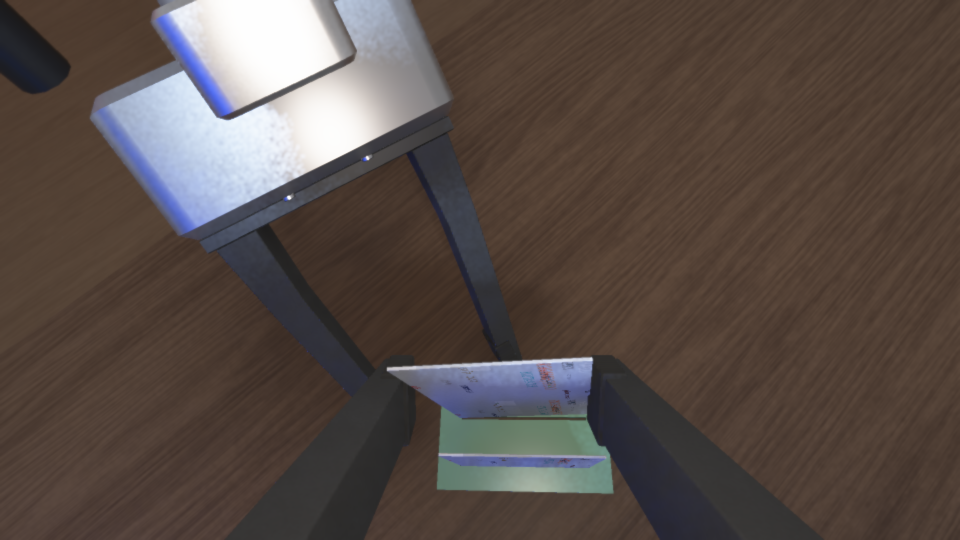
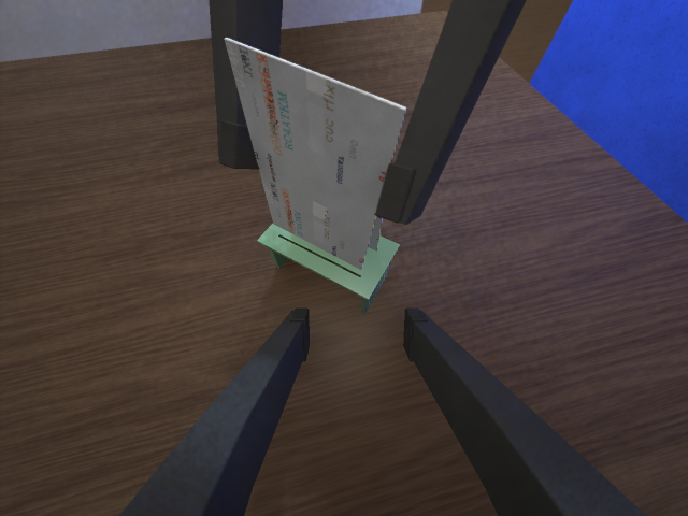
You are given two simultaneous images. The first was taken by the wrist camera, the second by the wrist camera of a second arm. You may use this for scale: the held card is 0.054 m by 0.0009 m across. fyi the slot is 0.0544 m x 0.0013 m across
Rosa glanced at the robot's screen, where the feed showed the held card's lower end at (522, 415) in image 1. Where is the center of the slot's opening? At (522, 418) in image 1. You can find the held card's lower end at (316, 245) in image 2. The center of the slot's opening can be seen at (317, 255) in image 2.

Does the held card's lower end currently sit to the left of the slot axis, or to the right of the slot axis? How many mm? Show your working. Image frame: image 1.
Tip at (522, 415), slot at (522, 418)
Gap along the axis ≈ 9.2 mm
Pushed straight in, it lands at (523, 418)
Its miss has a component of 0.1 px right
Scale that way ≈ 2.29 px/mm
Offset = 0.1 / 2.29 = 0.0 mm
Answer: 0.0 mm
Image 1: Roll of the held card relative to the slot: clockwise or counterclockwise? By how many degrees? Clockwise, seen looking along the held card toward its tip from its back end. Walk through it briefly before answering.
Across its tip, its midline runs from (463, 416) to (584, 413)
Matched to the slot, that would run from (463, 415) to (584, 414)
So it's rolled about 1° counterclockwise
Answer: 1 deg counterclockwise
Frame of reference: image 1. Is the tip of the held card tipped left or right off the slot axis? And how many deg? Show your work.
Tip at (522, 415)
50 mm back along its center line: (505, 391)
If it were straight, that would be at (519, 391)
The difference has a component of 13.8 px left
At about 3.07 px/mm, that's 13.8 / 3.07 = 4.5 mm
Its back end leans asin(4.5 / 50) = 5° that way, so its tip points right
Answer: 5 deg right
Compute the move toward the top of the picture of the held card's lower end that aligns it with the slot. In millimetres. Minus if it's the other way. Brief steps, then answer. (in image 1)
Tip at (522, 415), slot at (522, 418)
Gap along the axis ≈ 9.2 mm
Pushed straight in, it lands at (523, 418)
Its miss has a component of 0.0 px toward the top of the picture
Scale that way ≈ 2.37 px/mm
Offset = 0.0 / 2.37 = 0.0 mm
Answer: 0.0
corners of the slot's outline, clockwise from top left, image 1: (463, 416), (583, 417), (583, 420), (463, 419)
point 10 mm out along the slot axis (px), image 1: (522, 414)
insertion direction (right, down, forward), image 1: [0.10, 0.43, 0.90]
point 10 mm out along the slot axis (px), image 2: (316, 244)
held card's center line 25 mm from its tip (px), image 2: (315, 216)
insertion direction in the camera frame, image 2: [0.01, 0.52, 0.86]
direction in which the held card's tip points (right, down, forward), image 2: [-0.07, 0.48, 0.88]
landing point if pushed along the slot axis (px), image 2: (317, 255)
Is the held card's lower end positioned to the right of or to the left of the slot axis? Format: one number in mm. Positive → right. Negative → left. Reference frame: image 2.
0.0
